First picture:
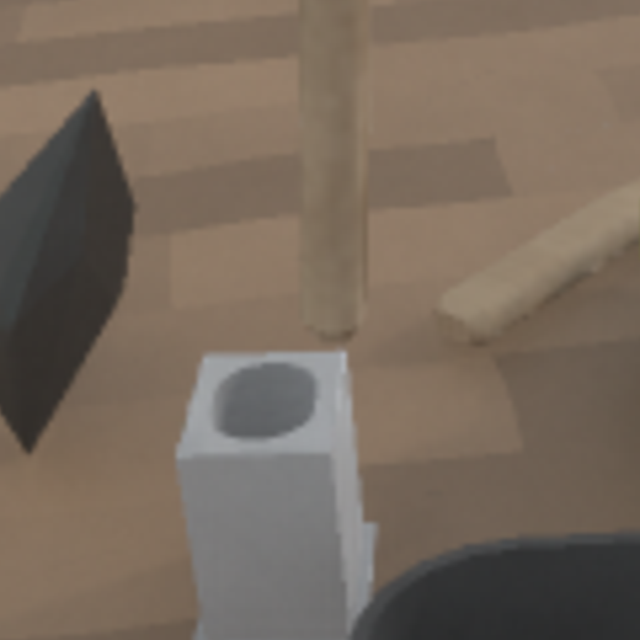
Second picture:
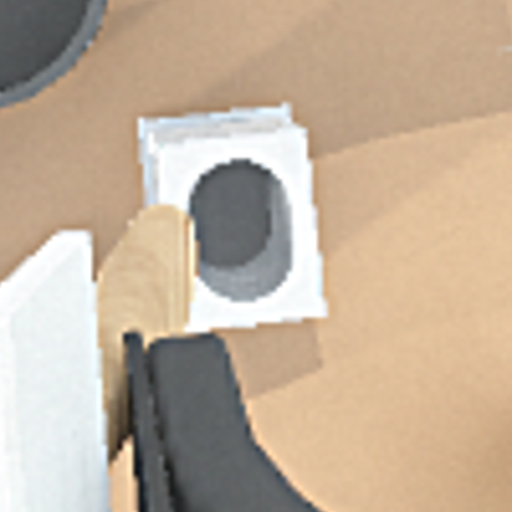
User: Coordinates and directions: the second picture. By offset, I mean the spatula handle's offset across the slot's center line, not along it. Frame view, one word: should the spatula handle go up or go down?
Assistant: up
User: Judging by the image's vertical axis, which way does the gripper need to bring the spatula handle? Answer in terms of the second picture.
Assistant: Up
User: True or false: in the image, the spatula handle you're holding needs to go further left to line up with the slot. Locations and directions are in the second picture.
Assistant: False
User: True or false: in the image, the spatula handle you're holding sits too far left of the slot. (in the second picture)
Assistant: True
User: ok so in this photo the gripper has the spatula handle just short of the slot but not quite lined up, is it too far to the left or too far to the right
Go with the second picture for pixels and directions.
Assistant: too far to the left
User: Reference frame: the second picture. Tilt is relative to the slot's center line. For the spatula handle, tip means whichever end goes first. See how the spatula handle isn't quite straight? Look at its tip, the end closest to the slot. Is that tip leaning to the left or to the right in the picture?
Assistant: Right
